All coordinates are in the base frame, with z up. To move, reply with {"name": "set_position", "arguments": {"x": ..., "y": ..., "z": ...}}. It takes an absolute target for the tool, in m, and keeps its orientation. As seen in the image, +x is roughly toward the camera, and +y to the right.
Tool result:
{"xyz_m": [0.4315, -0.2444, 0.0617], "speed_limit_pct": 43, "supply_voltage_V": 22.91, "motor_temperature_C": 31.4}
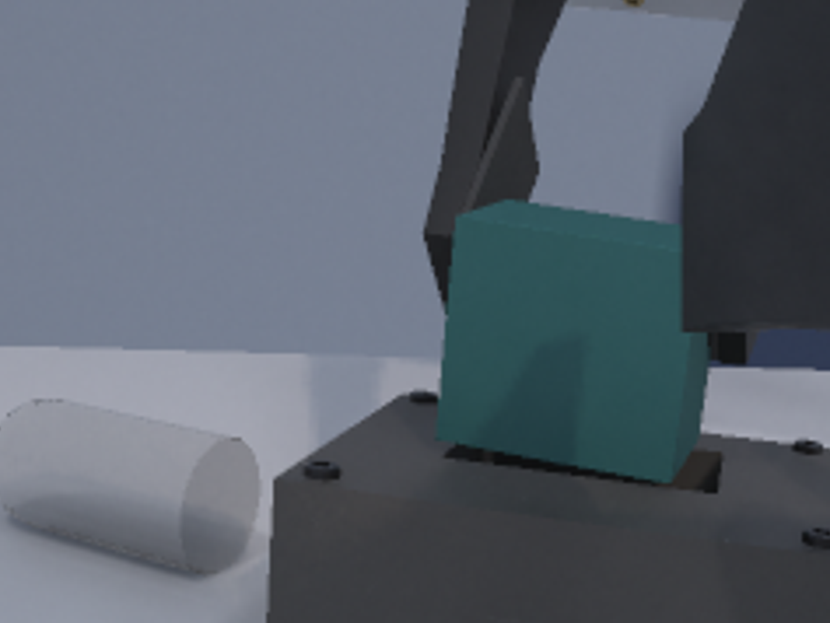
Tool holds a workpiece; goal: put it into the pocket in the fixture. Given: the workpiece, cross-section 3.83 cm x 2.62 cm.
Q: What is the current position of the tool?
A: [0.4315, -0.2444, 0.0617]
